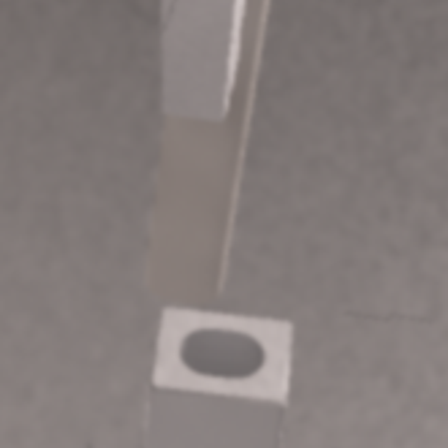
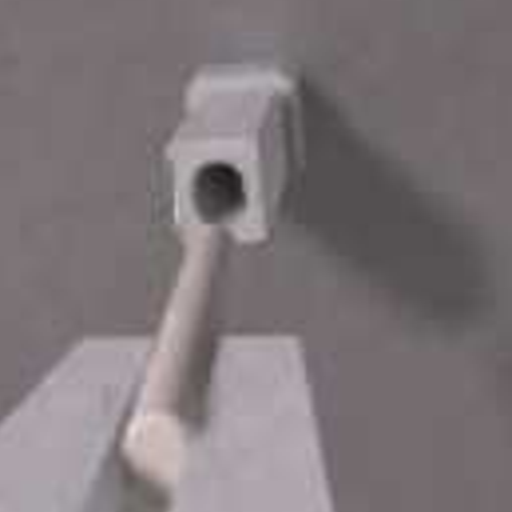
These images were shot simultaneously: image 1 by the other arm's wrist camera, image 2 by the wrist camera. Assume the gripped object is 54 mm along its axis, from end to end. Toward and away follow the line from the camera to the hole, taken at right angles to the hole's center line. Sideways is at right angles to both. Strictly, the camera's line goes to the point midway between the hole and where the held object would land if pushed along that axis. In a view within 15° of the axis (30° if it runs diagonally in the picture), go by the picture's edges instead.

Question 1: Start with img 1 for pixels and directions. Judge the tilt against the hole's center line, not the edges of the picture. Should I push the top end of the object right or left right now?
Left

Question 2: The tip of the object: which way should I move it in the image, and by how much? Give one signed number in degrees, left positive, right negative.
-2°

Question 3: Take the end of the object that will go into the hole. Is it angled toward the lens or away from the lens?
Away from the lens

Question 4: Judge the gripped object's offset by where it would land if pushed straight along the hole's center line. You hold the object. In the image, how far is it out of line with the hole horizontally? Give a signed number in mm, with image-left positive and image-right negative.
+4.4 mm

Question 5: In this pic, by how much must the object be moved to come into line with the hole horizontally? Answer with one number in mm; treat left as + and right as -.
-4.4 mm
